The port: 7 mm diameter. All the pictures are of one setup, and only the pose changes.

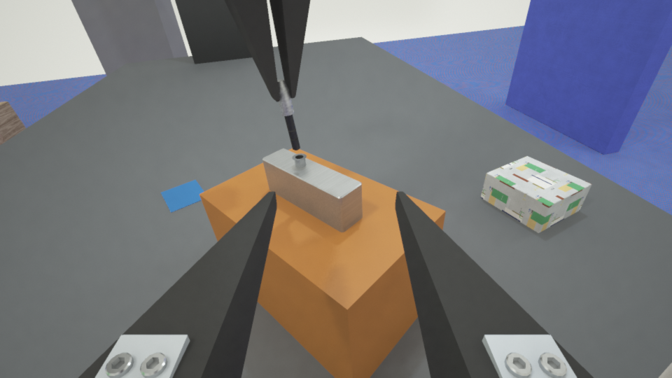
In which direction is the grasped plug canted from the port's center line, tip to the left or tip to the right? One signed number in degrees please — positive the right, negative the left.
5

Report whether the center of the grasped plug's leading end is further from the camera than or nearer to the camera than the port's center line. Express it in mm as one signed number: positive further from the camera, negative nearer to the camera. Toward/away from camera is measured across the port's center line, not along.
-6.9

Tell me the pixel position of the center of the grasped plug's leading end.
(296,149)

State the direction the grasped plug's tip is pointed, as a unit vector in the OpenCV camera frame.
[0.15, 0.83, 0.54]

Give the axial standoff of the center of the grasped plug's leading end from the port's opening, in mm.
11.1

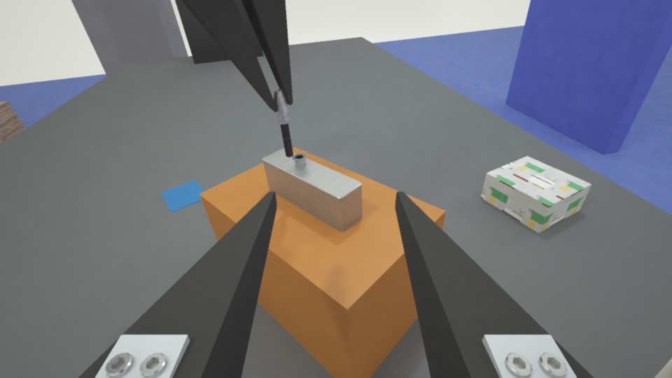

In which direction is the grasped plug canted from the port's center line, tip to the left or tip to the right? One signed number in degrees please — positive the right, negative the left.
0

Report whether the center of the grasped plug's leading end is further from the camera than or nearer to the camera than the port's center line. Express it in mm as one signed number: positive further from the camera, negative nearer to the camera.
-2.8

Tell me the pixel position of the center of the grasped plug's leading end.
(289,156)

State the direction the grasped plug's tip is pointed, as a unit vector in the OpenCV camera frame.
[0.07, 0.82, 0.57]

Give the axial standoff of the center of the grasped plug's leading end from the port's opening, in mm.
3.7

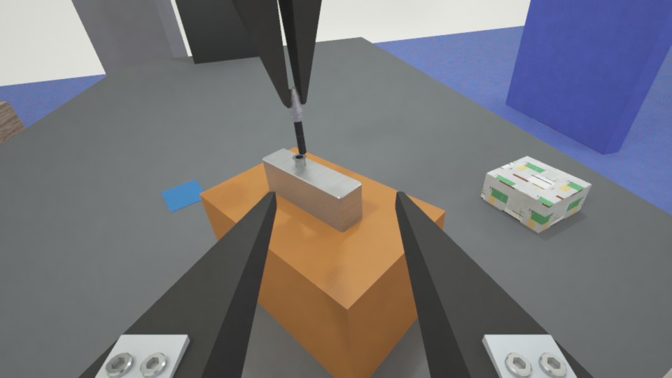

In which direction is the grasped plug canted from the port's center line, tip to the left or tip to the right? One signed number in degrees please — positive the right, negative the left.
1

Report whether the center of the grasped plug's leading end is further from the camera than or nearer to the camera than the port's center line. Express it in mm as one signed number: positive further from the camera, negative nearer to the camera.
-3.2

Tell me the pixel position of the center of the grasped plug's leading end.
(302,153)

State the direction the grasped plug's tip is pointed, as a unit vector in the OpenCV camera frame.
[0.08, 0.81, 0.57]

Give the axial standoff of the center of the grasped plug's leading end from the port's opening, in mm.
4.5

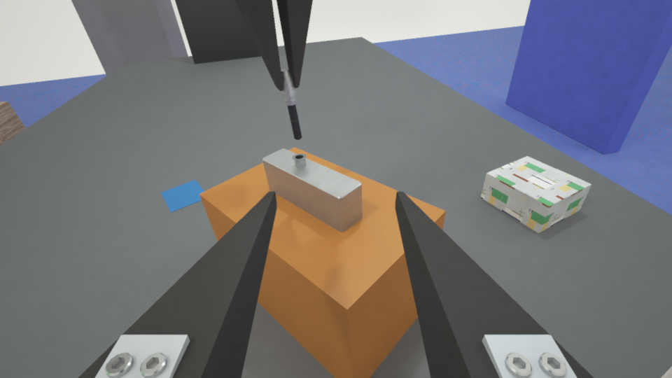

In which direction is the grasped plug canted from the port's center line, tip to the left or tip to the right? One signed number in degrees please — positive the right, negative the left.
3

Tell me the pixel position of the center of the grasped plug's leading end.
(298,138)

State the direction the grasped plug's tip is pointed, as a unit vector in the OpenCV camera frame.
[0.12, 0.80, 0.58]

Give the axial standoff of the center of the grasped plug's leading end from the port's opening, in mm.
16.8

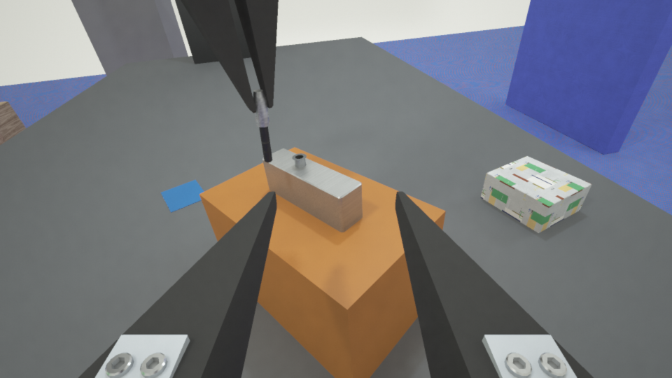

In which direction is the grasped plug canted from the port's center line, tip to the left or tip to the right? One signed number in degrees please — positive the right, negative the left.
-3

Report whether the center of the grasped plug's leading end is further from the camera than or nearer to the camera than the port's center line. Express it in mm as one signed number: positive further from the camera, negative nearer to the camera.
-16.1

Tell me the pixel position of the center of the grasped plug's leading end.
(268,161)

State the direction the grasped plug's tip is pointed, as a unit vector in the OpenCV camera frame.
[0.01, 0.83, 0.56]

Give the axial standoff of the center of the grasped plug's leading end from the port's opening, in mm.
9.4

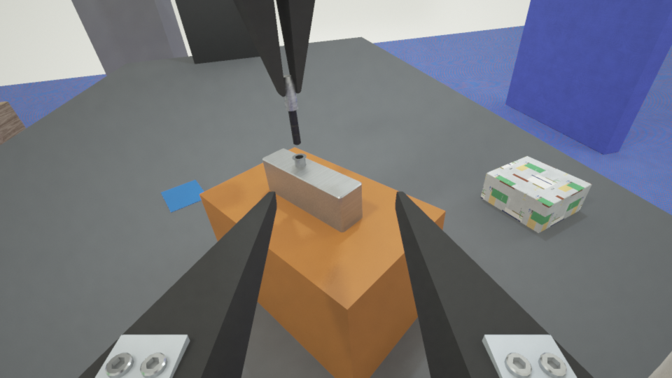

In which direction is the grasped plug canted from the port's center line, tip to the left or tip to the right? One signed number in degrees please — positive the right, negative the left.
0

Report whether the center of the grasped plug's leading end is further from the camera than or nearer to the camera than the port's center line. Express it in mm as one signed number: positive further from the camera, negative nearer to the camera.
0.0

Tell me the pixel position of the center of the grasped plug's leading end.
(297,143)

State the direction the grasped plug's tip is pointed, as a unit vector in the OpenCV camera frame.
[0.07, 0.82, 0.57]

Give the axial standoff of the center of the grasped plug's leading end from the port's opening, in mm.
12.2

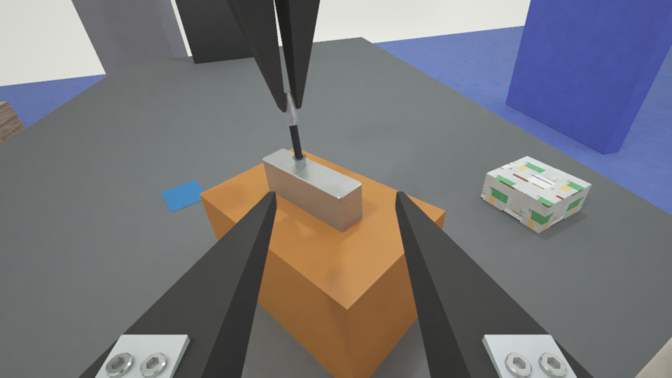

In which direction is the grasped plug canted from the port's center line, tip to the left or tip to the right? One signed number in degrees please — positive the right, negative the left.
1

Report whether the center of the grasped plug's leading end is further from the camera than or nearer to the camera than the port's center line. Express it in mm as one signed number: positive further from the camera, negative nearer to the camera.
-3.7

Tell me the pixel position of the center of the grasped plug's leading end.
(298,158)

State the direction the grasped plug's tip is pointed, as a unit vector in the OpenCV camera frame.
[0.10, 0.85, 0.52]

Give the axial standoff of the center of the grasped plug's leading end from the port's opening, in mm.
1.1

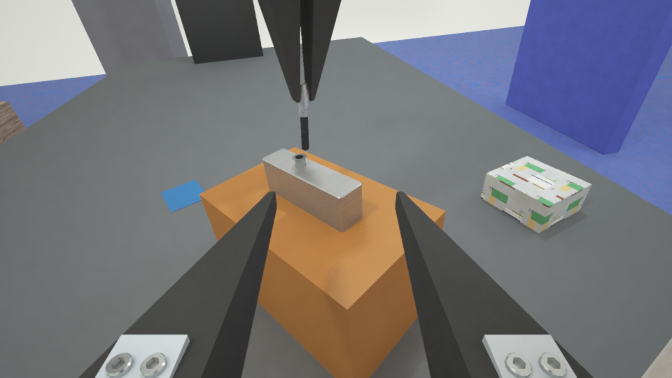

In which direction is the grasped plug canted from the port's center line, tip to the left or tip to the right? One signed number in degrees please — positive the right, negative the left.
-5

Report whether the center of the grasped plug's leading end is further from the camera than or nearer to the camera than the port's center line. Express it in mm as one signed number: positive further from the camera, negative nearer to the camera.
5.5

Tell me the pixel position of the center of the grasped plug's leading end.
(305,149)

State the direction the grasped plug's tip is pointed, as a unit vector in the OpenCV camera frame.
[-0.01, 0.86, 0.52]

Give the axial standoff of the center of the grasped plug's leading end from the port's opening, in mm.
3.5
